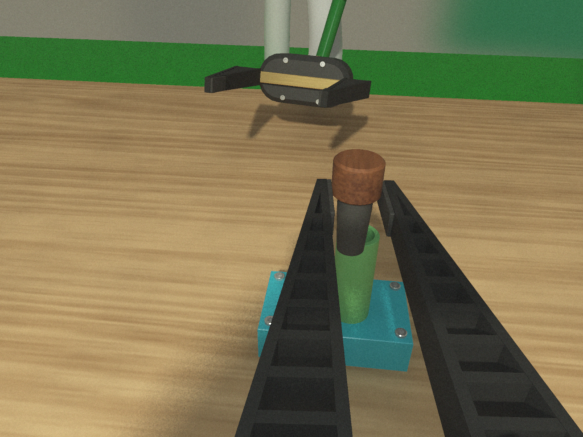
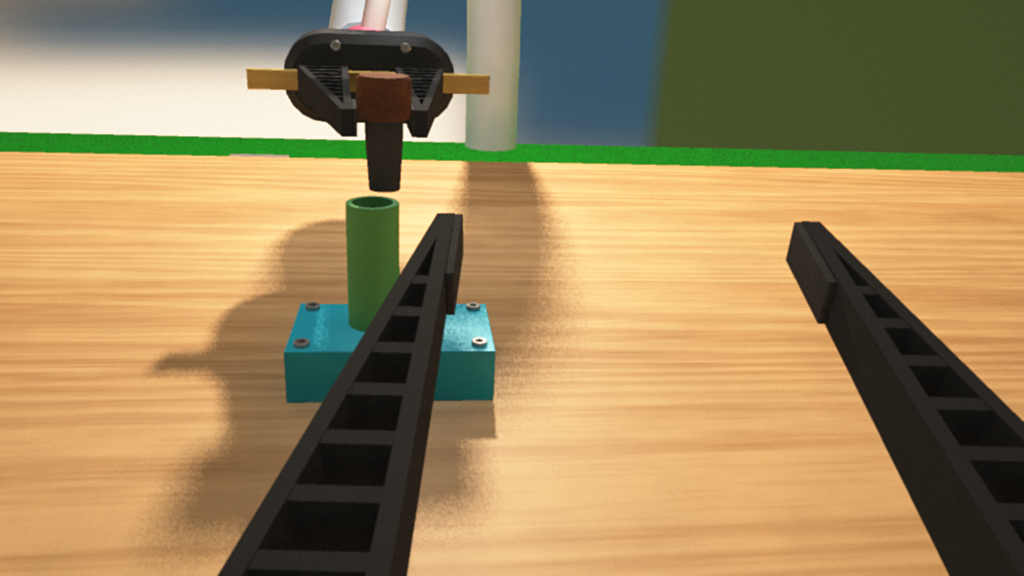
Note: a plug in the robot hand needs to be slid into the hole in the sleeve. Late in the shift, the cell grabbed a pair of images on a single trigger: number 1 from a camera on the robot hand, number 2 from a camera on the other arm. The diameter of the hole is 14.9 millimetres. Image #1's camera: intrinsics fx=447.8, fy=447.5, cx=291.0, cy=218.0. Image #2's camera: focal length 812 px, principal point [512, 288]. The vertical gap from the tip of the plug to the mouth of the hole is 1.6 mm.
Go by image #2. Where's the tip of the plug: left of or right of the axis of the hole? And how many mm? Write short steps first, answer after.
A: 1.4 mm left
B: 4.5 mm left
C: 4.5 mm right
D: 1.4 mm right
Tip at [384, 188], hole at [372, 202]
Gap along the axis ≈ 1.6 mm
Pushed straight in, it lands at [384, 192]
Its miss has a component of 12.2 px right
Scale that way ≈ 2.73 px/mm
Offset = 12.2 / 2.73 = 4.5 mm
=> C
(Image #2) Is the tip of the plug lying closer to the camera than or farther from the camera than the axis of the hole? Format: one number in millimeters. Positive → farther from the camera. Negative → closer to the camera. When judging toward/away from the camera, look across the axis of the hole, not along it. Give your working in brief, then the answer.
Image #2: tip at [384, 188], hole at [372, 202]
Image #1: tip at [350, 247], hole at [358, 233]
Let g be the gap along the axis, d the offset away from image #2's camera, and s the offset to the right in image #2
s ≈ 4.5 mm
In image #2 it looks 5.1 mm out along the axis: 0.96 g + 0.26 d = 5.1
In image #1 it looks -6.5 mm out along the axis: 0.83 g - 0.56 d - 0.07 s = -6.5
Solving: g = 1.7 mm, d = 13.5 mm
=> 13.5
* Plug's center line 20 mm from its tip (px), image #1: [354, 208]
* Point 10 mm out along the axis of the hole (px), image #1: [360, 215]
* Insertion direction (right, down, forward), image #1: [-0.02, 0.84, 0.54]
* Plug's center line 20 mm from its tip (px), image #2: [384, 136]
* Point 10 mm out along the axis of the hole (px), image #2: [372, 175]
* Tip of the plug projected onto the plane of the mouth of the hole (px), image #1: [349, 250]
